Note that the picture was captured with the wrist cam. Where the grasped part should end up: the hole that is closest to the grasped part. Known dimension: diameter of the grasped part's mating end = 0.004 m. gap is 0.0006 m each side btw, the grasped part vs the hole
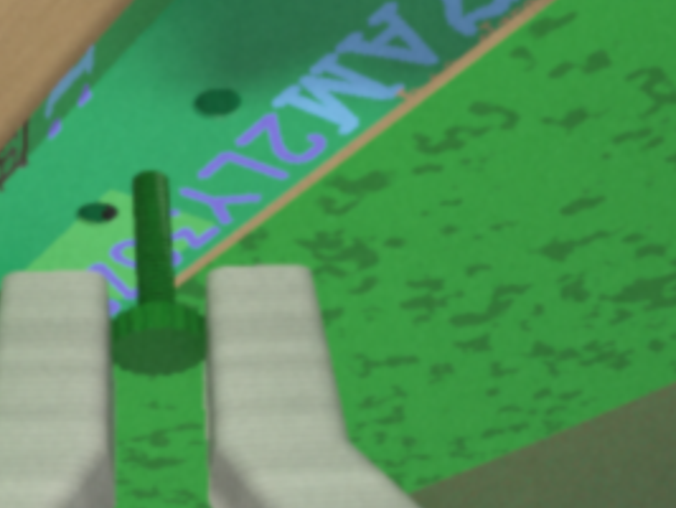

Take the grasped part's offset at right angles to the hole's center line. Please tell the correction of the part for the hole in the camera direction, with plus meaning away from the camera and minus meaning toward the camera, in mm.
+4.5 mm

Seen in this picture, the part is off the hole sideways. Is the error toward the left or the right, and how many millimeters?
Toward the left, 7.8 mm

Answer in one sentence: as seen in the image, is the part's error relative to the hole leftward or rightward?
Its error is leftward.

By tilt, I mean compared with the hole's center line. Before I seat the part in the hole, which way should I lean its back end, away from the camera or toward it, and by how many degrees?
Away from the camera, by 4 degrees.

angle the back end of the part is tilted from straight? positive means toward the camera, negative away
+4°

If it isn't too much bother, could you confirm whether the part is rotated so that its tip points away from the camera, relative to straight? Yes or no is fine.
Yes
